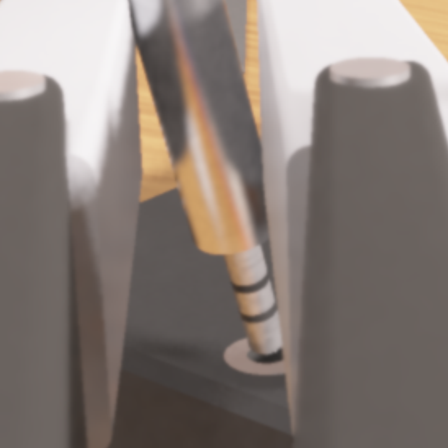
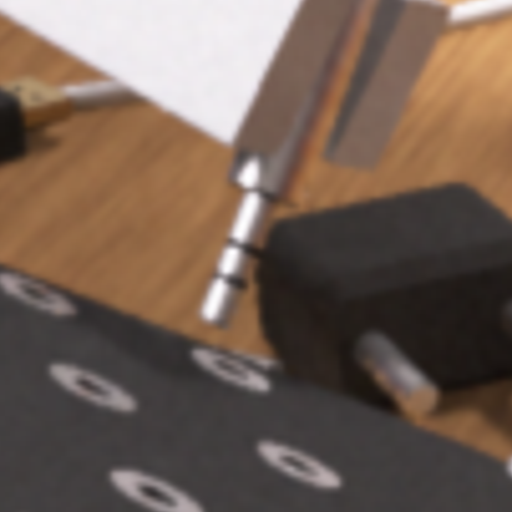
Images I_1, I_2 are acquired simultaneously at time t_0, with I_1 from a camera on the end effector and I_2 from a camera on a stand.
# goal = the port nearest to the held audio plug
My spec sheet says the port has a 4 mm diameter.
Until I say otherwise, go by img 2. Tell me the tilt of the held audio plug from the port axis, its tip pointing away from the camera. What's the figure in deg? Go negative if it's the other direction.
-15
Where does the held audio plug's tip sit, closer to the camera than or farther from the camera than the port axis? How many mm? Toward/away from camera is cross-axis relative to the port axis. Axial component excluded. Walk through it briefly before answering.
Img 2: tip at [214, 325], port at [230, 369]
Img 1: tip at [267, 345], port at [267, 355]
Let g be the gap along the axis, d the offset away from img 2's camera, and s the offset to the right in img 2
s ≈ -3.4 mm
In img 2 it looks 3.3 mm out along the axis: 0.98 g + 0.21 d = 3.3
In img 1 it looks 0.1 mm across the axis (right is positive): -0.87 d - 0.49 s = 0.1
Solving: g = 3.0 mm, d = 1.8 mm
Final answer: farther, 1.8 mm
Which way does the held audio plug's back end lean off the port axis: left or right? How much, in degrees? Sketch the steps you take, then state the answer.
Tip at [214, 325]
10 mm back along its center line: [249, 231]
If it were straight, that would be at [257, 236]
The difference has a component of 9.6 px left
At about 10.07 px/mm, that's 9.6 / 10.07 = 1.0 mm
Its back end leans asin(1.0 / 10) = 6° that way, so its tip points right
Final answer: left, 6 degrees
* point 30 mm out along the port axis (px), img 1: [258, 61]
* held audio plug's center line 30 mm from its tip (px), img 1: [194, 76]
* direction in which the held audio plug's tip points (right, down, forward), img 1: [0.22, 0.83, 0.50]
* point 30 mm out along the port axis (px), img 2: [362, 101]
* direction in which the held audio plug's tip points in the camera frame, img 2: [-0.34, 0.93, -0.13]
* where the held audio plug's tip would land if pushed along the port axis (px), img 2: [201, 351]
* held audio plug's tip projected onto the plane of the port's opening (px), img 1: [268, 373]
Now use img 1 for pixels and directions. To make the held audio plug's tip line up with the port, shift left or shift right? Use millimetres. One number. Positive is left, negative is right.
0.1
